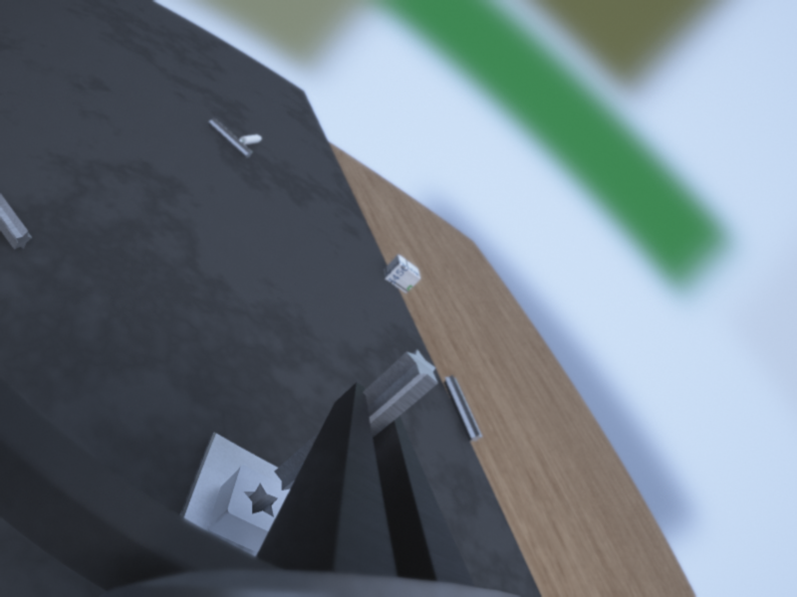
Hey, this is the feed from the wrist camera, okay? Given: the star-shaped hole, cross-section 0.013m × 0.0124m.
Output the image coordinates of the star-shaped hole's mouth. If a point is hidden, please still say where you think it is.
[261, 500]
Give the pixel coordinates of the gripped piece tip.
[289, 480]
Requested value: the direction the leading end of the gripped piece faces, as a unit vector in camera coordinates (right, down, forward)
[-0.68, 0.67, 0.31]
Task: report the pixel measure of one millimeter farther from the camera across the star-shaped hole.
2.3
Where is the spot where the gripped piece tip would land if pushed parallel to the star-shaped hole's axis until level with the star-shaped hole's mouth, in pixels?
[260, 503]
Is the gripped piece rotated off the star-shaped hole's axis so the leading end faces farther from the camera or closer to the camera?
Closer
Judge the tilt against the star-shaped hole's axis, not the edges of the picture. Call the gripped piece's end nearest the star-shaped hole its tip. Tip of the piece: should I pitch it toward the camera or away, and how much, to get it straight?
Away, 4.2°
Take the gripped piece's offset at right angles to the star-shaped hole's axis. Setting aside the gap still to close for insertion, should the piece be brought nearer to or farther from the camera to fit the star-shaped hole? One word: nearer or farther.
farther
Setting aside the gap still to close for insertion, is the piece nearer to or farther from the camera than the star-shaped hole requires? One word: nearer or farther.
nearer
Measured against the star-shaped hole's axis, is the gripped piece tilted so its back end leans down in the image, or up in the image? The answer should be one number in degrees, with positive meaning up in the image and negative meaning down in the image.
0.0
